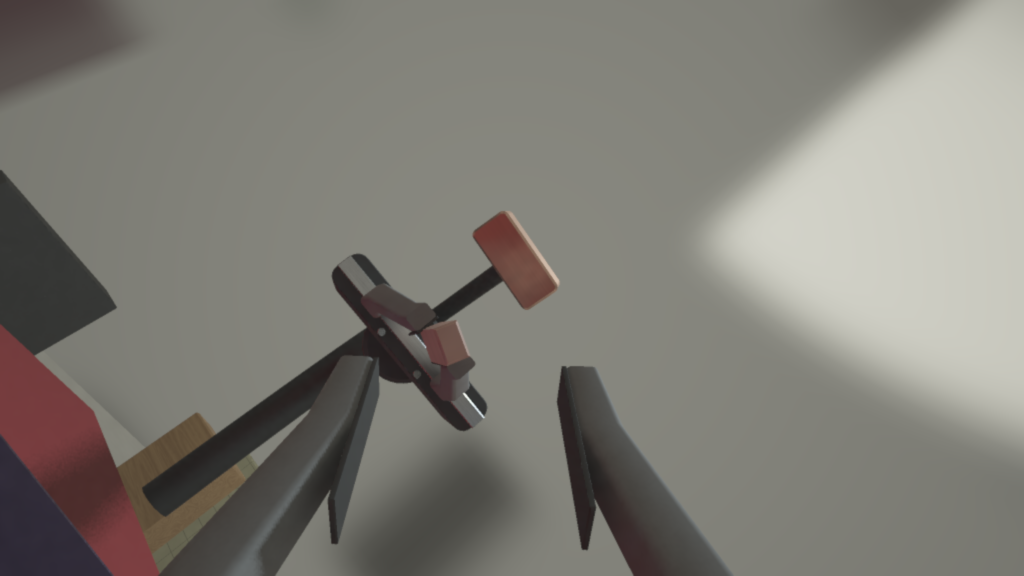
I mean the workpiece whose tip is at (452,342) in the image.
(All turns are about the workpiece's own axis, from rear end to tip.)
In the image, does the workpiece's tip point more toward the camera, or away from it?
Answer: Toward
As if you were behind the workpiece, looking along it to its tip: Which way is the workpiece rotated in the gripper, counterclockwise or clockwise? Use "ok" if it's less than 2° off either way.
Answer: Counterclockwise
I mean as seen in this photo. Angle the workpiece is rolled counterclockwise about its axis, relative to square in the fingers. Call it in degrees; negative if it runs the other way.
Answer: -18.8
